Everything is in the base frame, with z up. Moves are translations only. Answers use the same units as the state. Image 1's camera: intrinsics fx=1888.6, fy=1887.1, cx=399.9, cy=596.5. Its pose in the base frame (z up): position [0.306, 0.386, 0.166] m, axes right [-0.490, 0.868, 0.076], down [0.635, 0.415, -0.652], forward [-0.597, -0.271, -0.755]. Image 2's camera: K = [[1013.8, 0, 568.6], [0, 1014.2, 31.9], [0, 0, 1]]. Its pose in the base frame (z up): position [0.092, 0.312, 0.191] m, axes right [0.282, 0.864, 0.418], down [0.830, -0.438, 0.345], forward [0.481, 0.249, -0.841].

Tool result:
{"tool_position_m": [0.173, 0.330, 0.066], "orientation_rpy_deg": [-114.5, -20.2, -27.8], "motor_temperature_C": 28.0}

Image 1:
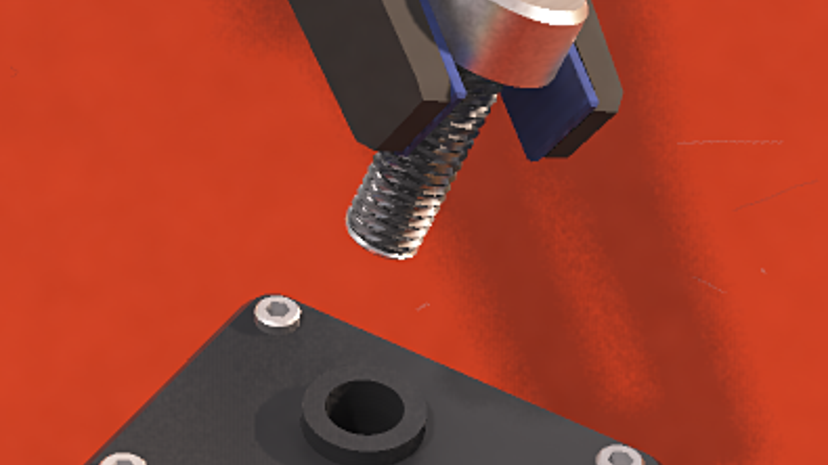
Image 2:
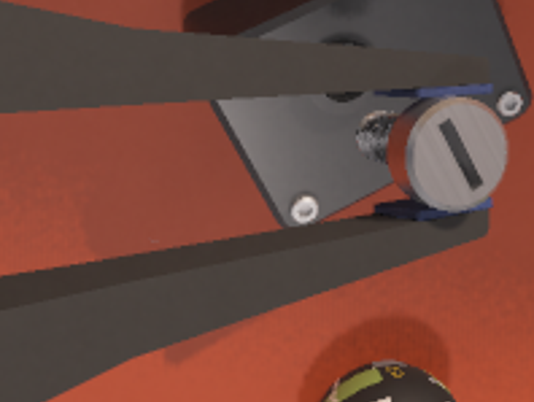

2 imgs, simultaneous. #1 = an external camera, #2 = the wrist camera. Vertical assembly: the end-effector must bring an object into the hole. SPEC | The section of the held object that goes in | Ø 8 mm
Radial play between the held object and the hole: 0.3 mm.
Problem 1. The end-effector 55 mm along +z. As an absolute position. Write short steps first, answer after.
Now at [0.173, 0.330, 0.066]
Move by [0.000, 0.000, 0.055]
x: 0.173 + 0.000 = 0.173
y: 0.330 + 0.000 = 0.330
z: 0.066 + 0.055 = 0.121
=> [0.173, 0.330, 0.121]
